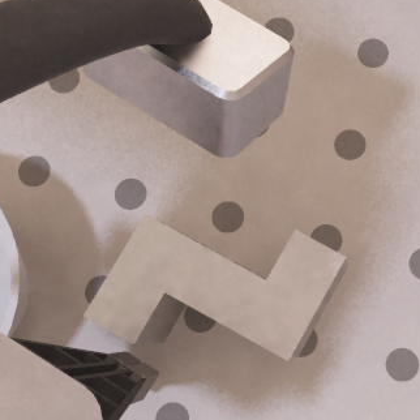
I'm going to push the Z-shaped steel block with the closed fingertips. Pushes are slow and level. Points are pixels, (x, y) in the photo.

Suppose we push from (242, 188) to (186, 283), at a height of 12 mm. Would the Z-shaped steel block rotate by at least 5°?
Yes.
